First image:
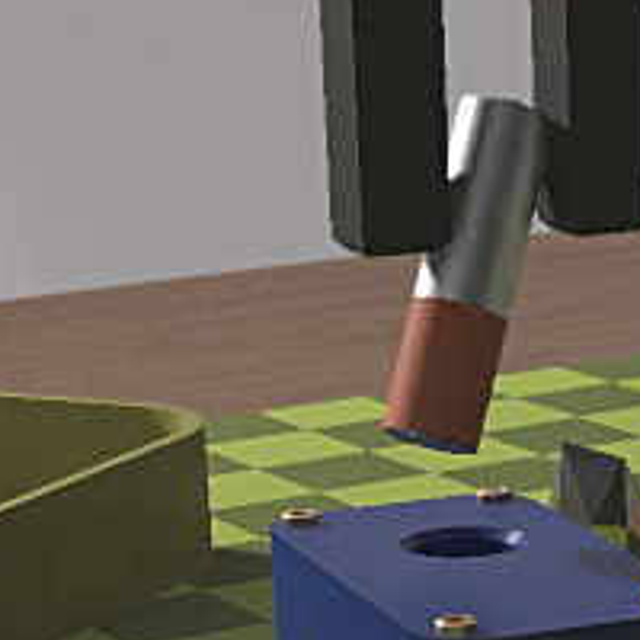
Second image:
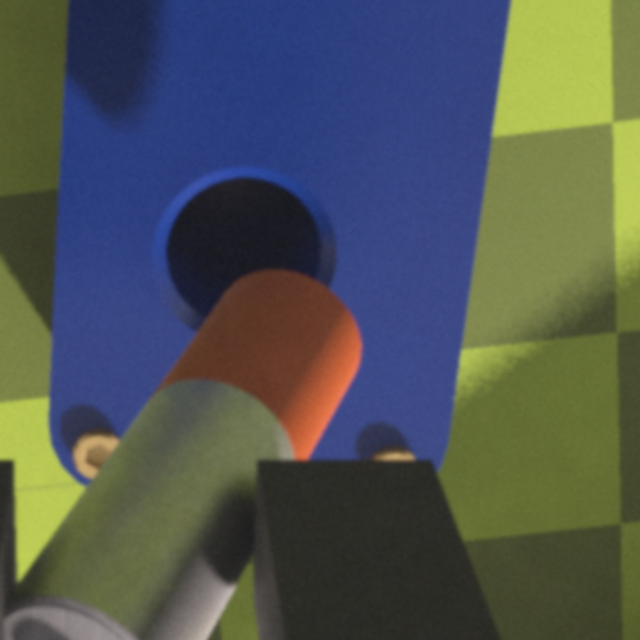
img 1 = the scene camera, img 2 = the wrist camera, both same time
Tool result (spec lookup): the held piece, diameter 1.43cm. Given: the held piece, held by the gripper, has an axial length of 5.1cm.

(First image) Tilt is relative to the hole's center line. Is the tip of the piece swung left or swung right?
It's swung left.
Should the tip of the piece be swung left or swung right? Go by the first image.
It should be swung right.
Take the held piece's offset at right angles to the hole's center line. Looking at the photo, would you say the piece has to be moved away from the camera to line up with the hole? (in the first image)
No
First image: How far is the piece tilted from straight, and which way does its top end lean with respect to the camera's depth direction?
20 degrees, top end away from the camera
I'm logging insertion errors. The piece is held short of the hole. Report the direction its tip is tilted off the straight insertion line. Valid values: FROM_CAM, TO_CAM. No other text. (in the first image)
TO_CAM
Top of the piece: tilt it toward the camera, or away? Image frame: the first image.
Toward
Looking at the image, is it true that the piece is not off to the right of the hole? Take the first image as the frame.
Yes
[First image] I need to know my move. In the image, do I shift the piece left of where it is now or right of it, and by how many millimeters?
Right of it, 4.4 mm
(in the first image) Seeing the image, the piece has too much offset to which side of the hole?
The left
